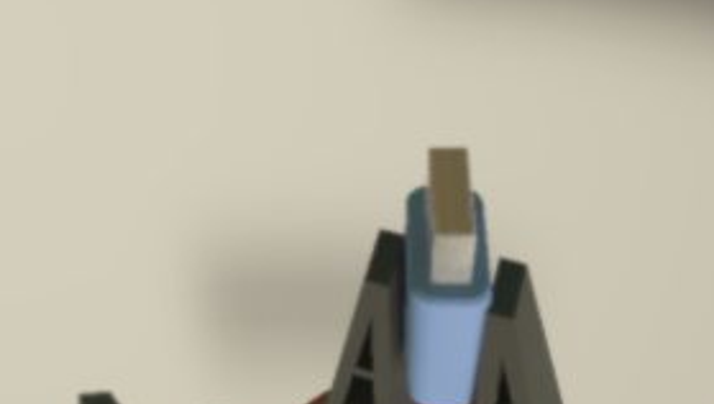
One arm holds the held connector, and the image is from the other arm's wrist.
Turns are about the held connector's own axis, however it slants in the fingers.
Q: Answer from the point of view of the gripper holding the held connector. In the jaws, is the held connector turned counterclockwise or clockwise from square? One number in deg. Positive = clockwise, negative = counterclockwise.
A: 16
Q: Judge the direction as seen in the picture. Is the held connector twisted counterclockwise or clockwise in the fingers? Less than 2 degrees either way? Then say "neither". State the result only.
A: counterclockwise
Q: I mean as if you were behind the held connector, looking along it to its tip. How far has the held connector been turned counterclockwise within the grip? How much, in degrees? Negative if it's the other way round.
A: -16
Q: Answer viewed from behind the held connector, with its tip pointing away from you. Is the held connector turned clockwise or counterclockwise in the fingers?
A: clockwise
